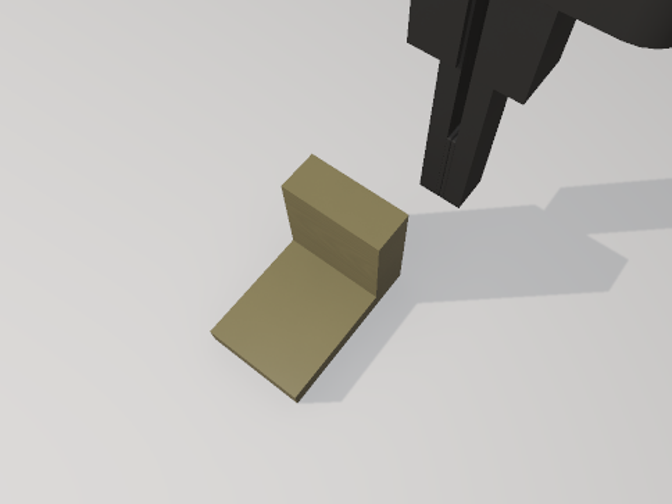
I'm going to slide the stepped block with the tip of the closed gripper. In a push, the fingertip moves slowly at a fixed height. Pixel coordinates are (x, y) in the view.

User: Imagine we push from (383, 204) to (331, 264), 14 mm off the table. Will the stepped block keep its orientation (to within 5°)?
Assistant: Yes
